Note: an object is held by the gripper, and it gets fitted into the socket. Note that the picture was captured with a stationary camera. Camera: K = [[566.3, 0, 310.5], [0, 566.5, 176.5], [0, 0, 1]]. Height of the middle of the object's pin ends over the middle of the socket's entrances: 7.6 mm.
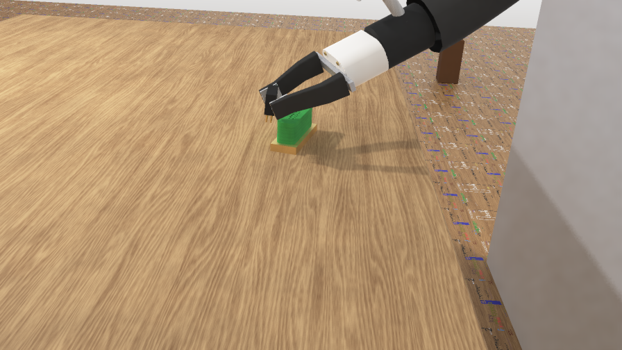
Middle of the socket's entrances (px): (294, 115)
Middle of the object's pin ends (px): (269, 117)

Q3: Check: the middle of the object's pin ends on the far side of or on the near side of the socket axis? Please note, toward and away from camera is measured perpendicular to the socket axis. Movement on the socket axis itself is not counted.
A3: Near side
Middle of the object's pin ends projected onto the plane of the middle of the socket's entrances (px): (269, 124)

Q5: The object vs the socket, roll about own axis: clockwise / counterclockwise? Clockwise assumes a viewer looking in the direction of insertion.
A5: Counterclockwise

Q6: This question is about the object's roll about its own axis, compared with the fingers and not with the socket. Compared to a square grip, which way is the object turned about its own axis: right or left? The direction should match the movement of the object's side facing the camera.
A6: Left
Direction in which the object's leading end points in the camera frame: [-0.13, 0.87, 0.48]
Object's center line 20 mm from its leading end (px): (271, 101)

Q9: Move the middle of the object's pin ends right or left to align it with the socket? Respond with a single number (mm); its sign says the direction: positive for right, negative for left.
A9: 29.4
